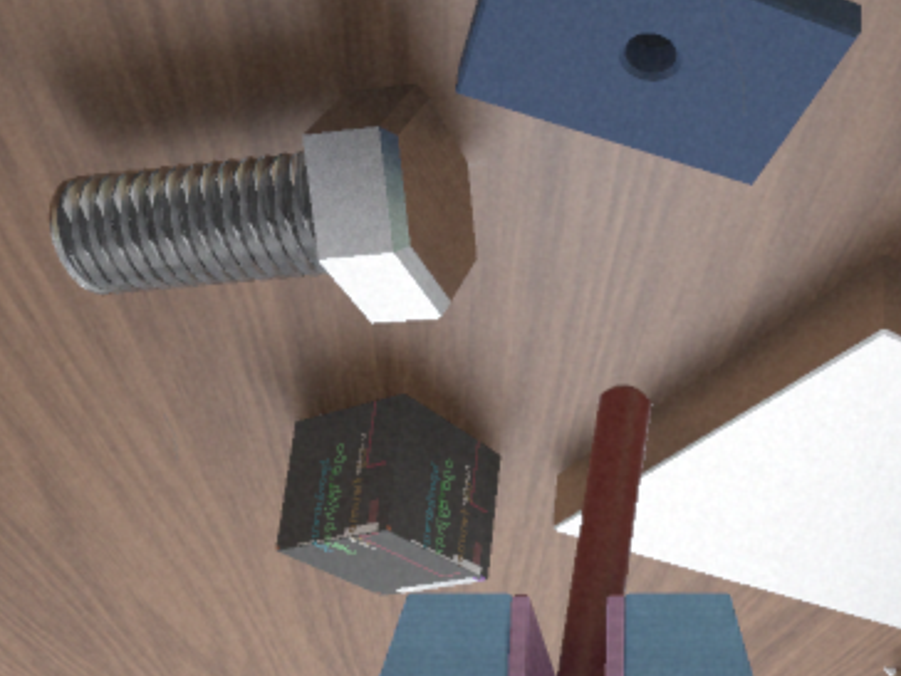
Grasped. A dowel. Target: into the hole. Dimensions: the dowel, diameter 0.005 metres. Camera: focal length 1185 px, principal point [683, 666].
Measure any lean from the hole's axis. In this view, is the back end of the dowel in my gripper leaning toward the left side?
Yes
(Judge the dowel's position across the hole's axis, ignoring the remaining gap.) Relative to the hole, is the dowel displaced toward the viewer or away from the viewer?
Away from the viewer
